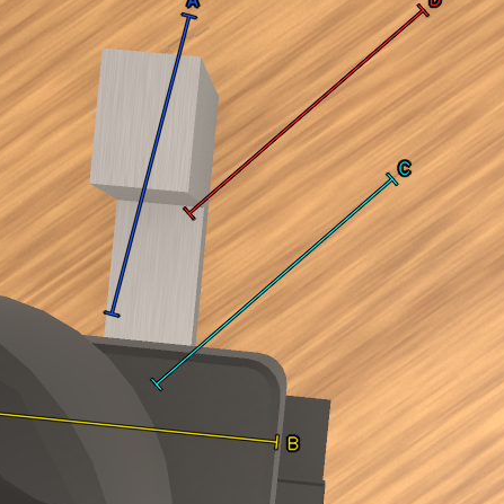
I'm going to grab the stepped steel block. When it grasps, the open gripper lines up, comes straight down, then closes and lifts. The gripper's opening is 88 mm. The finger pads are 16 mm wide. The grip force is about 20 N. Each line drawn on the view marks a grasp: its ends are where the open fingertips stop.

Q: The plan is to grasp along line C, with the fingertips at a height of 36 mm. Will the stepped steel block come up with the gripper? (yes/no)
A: no
